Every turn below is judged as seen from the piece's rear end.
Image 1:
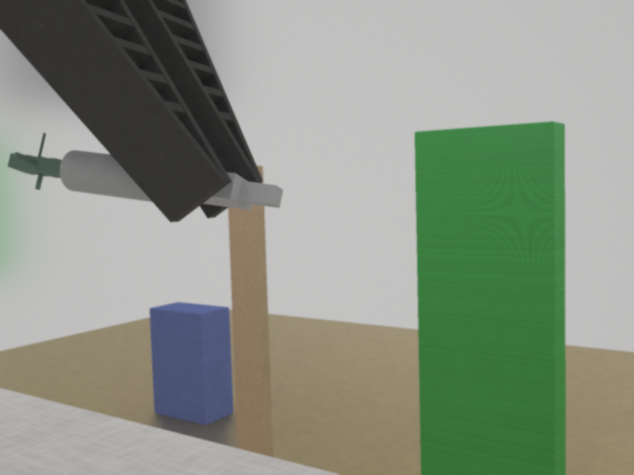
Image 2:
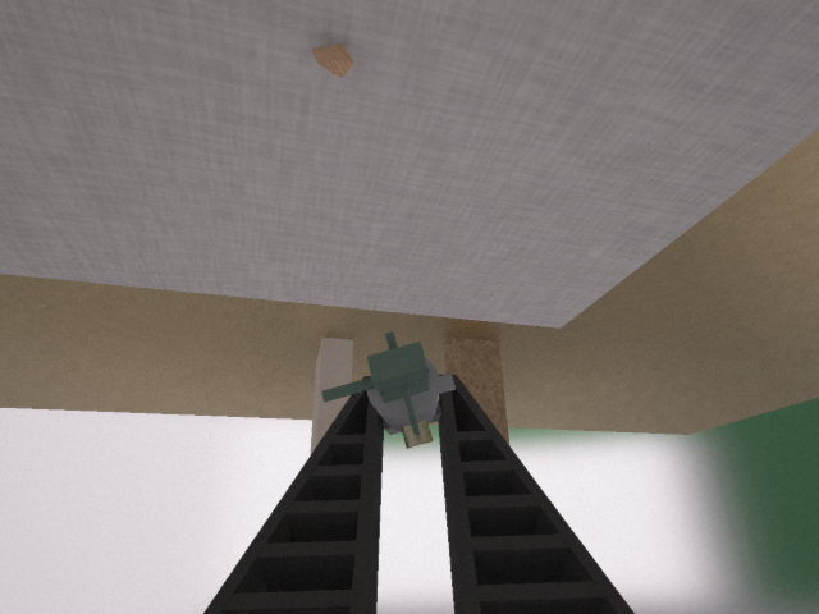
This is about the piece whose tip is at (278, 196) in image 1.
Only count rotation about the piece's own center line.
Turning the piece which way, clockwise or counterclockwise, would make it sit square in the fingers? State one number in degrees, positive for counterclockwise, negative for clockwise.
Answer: -14

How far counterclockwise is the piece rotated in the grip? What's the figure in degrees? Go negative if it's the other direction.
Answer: +14
